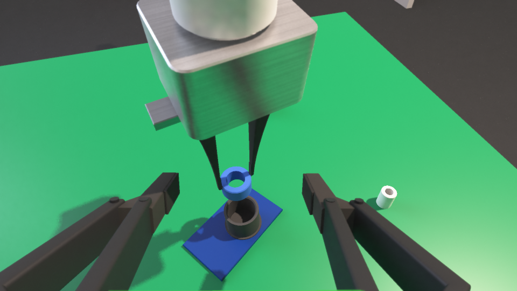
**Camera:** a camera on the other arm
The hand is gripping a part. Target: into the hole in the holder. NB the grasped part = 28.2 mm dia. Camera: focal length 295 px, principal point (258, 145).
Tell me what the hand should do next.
Swing the part's tail end 5 deg further from the camera, pivoting on its lower end. Shift the part 1.0 mm to the right and 2.6 mm nearer to the camera. Then slide it straight in.
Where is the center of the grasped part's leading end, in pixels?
(236, 187)
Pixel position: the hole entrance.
(241, 209)
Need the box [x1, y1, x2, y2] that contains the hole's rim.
[227, 197, 255, 222]
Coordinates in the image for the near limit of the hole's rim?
(243, 222)
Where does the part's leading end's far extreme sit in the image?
(234, 174)
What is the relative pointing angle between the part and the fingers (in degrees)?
4 deg
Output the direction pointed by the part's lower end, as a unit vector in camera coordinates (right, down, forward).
[0.01, 0.61, 0.80]
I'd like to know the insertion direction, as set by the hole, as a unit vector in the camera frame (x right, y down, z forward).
[0.04, 0.67, 0.74]
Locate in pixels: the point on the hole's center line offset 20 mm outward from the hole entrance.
(239, 198)
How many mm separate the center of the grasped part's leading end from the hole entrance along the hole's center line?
35.8 mm
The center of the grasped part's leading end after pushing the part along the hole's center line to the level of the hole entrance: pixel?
(239, 207)
